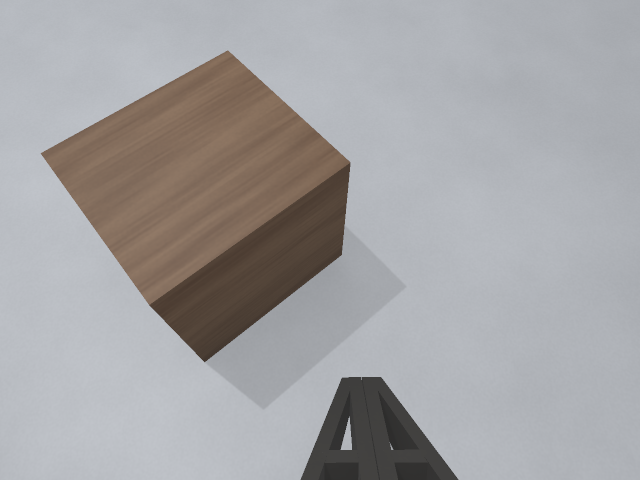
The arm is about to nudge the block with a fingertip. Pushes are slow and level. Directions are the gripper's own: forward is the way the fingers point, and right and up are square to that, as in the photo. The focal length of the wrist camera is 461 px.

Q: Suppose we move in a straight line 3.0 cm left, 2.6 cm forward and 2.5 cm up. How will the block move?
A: It slides along with almost no turn.
